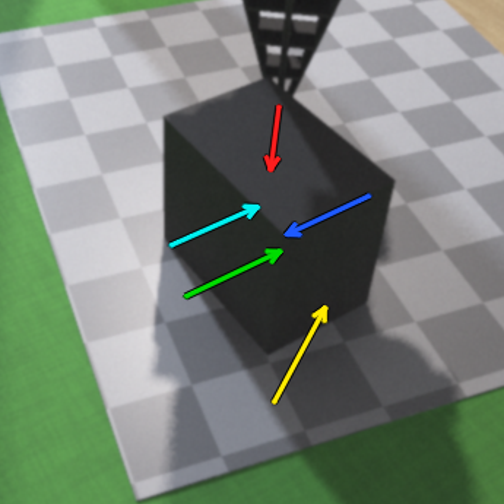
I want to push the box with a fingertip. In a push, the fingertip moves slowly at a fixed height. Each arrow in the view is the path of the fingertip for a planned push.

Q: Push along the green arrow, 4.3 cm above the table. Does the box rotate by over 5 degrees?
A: Yes.
